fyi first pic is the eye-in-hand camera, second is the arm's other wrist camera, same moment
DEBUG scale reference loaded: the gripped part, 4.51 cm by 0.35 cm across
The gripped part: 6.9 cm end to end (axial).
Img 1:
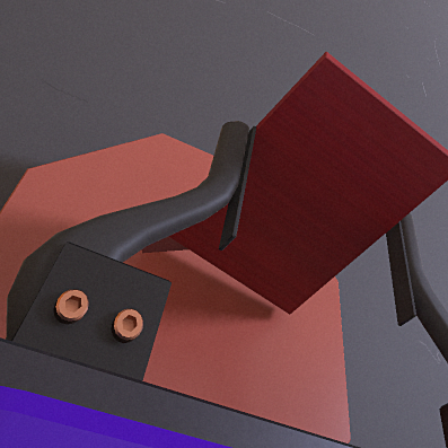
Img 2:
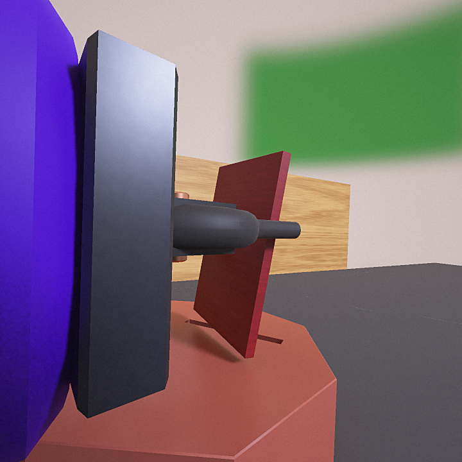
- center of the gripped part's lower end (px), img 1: (228, 270)
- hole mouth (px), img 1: (215, 240)
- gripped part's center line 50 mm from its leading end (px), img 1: (345, 159)
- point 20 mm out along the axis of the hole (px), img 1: (250, 204)
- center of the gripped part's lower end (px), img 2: (217, 329)
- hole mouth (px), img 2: (230, 330)
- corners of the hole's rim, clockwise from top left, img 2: (184, 322), (189, 319), (283, 340), (280, 344)
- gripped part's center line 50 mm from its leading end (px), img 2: (240, 206)
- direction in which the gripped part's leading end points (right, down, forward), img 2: [-0.18, 0.98, 0.00]
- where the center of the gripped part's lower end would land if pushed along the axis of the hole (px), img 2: (217, 339)
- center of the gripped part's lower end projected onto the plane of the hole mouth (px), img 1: (221, 276)
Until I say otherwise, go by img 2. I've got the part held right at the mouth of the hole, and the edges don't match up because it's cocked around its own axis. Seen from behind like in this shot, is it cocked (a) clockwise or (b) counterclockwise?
a
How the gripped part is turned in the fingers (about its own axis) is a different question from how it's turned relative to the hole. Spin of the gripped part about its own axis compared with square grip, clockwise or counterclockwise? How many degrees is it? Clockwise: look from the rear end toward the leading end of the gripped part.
clockwise, 8°
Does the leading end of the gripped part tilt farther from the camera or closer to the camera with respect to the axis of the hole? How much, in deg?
closer, 1°
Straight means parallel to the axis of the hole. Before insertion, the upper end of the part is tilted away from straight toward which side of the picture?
Right
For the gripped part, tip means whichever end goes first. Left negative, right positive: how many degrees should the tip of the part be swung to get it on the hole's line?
8°
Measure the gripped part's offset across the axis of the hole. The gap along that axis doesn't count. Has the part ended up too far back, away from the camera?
No
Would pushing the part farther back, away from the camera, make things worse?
No
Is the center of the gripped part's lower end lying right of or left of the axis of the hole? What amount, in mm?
left, 5.3 mm
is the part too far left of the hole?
yes
